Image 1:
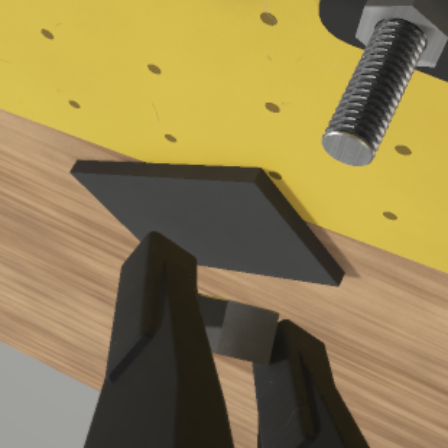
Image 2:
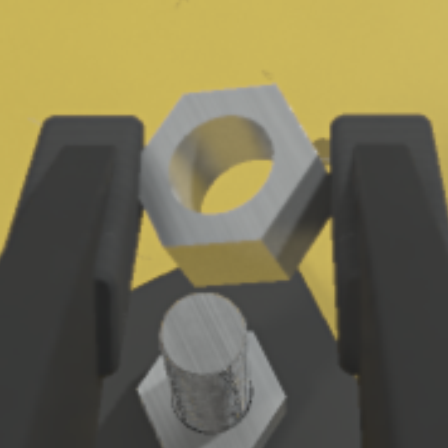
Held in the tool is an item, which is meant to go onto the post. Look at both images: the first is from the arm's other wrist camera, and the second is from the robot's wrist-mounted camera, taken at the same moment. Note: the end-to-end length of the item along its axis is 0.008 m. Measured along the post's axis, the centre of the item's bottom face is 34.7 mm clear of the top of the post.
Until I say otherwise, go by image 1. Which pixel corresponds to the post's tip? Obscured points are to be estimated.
(346, 150)

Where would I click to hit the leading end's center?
(230, 302)

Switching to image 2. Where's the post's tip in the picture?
(202, 333)

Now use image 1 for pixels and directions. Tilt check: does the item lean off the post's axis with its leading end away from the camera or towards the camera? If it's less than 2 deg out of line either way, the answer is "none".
Towards

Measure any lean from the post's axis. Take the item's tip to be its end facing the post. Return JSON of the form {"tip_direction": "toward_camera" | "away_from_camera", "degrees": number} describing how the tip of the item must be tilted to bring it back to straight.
{"tip_direction": "away_from_camera", "degrees": 16}

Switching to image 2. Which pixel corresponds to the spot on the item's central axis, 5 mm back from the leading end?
(233, 182)

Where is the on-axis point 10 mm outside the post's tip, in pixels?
(199, 307)

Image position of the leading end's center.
(251, 207)

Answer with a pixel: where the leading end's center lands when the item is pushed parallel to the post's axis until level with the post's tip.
(256, 312)

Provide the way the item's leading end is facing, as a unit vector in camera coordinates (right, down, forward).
[0.30, 0.58, 0.76]

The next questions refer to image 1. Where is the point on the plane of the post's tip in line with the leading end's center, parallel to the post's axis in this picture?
(313, 135)

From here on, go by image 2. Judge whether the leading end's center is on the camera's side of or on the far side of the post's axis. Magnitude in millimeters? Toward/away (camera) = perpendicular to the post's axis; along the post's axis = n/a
Far side, 2 mm
